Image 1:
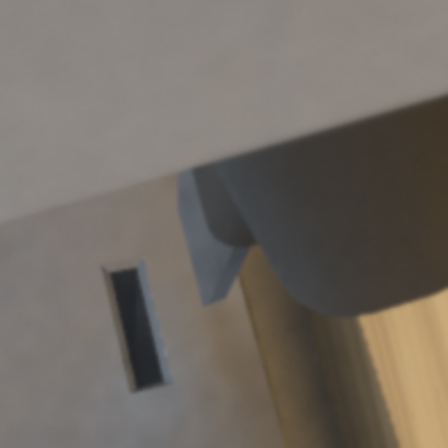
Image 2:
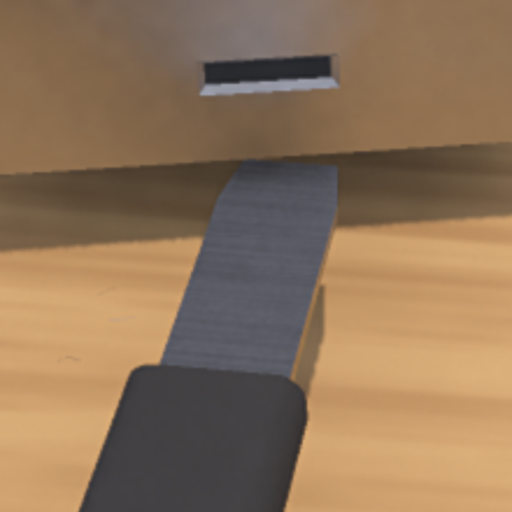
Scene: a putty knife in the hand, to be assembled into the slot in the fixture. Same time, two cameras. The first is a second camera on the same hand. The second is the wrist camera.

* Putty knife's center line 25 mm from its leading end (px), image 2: (247, 307)
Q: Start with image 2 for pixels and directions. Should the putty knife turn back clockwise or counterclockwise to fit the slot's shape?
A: clockwise
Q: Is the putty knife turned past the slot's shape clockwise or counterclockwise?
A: counterclockwise
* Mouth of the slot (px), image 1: (136, 322)
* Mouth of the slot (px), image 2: (268, 74)
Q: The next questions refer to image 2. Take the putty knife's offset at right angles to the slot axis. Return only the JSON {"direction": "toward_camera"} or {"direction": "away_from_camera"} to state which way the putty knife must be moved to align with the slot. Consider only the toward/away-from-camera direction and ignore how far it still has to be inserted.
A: {"direction": "toward_camera"}
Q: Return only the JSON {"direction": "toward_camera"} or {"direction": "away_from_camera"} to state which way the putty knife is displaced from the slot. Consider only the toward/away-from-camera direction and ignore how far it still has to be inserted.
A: {"direction": "away_from_camera"}
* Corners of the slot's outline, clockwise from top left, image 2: (203, 67), (332, 60), (332, 81), (205, 89)
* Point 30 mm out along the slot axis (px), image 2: (287, 237)
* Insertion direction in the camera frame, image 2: [-0.13, -0.72, 0.68]
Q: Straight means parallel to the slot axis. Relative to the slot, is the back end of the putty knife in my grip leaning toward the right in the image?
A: No
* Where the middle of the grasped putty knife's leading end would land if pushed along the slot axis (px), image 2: (285, 118)
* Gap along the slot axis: 9 mm
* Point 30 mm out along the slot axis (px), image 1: (140, 182)
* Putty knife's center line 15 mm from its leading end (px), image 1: (208, 220)
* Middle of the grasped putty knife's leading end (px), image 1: (194, 257)
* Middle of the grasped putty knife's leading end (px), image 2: (291, 165)
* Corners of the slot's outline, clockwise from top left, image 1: (109, 268), (136, 263), (164, 378), (136, 385)
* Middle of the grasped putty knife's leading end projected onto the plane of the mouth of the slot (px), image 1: (191, 297)
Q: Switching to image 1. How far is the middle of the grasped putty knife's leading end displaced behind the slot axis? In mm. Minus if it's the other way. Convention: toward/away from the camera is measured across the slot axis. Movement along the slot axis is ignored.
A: 3
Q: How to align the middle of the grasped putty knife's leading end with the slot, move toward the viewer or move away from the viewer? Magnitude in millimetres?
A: Toward, 3 mm
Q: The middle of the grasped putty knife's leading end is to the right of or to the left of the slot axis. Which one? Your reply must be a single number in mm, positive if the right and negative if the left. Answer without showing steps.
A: 6
